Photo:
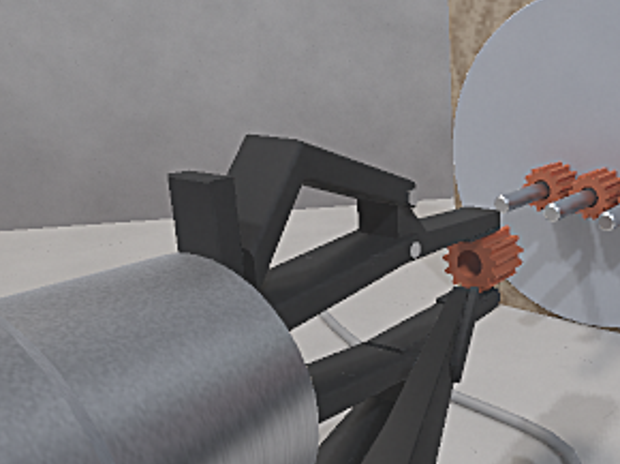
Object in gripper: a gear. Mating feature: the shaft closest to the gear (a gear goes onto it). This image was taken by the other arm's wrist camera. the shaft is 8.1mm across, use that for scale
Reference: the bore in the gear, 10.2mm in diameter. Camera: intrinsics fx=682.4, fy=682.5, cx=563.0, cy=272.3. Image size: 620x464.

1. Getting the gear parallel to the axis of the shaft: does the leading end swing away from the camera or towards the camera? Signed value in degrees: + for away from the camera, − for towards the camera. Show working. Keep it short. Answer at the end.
If it were straight, the gear would be seen about 38° from end-on
It's seen about 33° from end-on
Its back end leans 38 - 33 = 5° towards the camera, so its leading end points away from the camera
Final answer: -5
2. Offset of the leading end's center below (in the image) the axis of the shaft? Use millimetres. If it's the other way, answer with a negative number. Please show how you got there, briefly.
Leading end at [497, 250], shaft at [550, 213]
Gap along the axis ≈ 45.2 mm
Pushed straight on, it lands at [556, 223]
Its miss has a component of 11.3 px down in the image
Scale that way ≈ 2.32 px/mm
Offset = 11.3 / 2.32 = 4.9 mm
Final answer: 4.9
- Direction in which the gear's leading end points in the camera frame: [0.41, -0.27, 0.87]
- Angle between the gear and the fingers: 0 degrees
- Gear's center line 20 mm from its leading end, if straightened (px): [465, 265]
